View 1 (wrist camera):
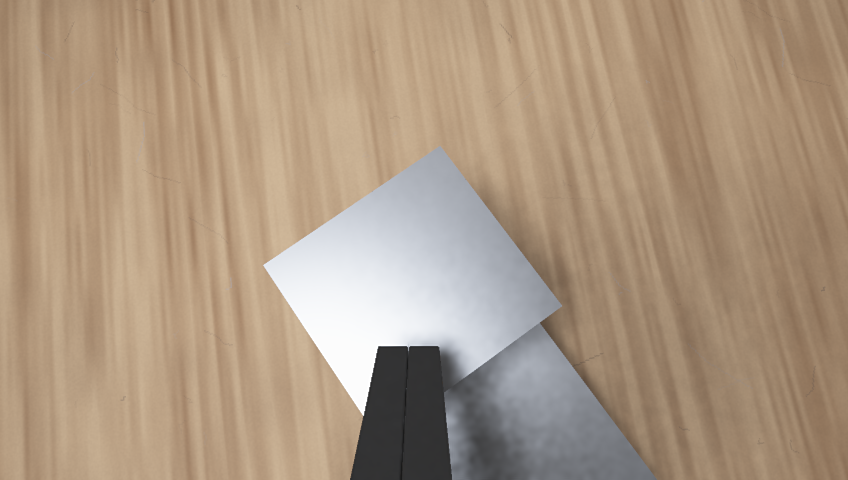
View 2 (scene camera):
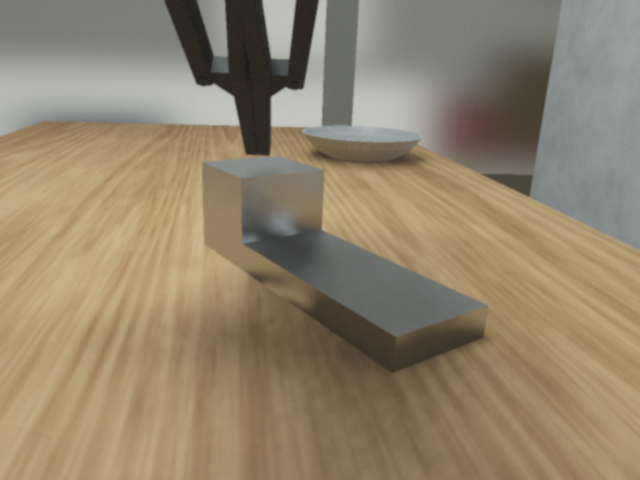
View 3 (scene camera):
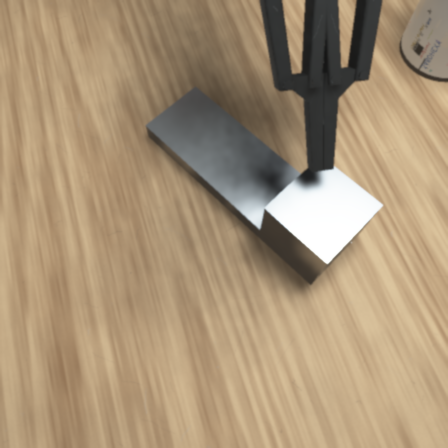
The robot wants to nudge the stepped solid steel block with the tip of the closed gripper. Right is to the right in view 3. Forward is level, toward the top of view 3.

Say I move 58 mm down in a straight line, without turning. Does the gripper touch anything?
Yes
